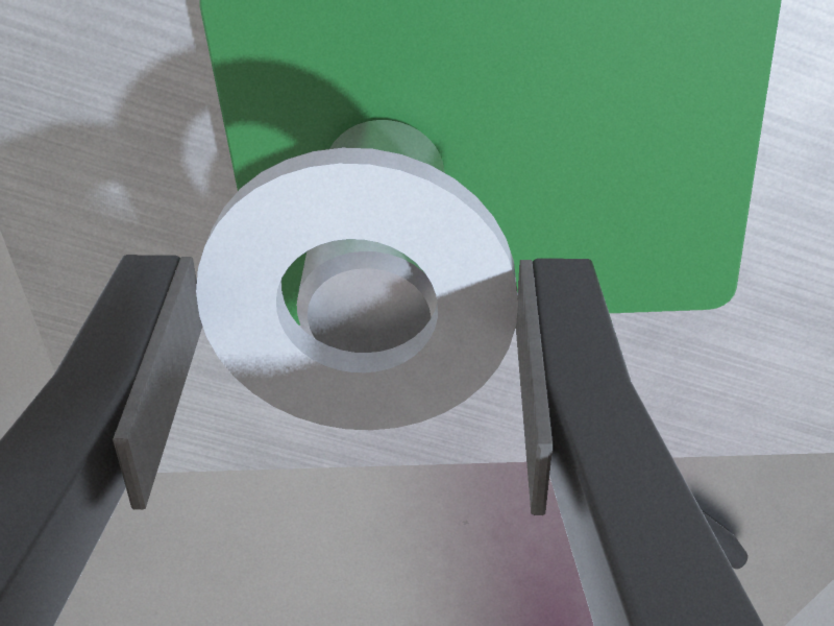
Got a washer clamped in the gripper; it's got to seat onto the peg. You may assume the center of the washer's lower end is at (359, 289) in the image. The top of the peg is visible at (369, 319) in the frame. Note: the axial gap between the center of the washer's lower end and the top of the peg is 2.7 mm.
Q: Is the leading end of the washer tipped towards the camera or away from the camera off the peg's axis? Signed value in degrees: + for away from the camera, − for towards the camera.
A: +3
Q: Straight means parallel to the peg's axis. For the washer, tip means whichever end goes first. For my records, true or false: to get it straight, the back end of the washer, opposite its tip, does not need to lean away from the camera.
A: False
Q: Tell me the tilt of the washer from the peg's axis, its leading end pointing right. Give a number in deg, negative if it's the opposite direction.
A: +1
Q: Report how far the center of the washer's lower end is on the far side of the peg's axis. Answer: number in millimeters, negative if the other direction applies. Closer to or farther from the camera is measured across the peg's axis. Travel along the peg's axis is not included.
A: -7
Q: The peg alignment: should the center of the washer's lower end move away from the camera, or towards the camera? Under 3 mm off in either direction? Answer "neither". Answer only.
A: Away
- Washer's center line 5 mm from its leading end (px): (357, 308)
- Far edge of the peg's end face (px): (363, 365)
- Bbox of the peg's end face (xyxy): [307, 268, 430, 365]
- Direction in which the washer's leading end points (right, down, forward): [0.03, -0.57, 0.82]
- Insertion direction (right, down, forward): [0.02, -0.61, 0.79]
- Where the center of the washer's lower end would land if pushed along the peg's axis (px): (361, 279)
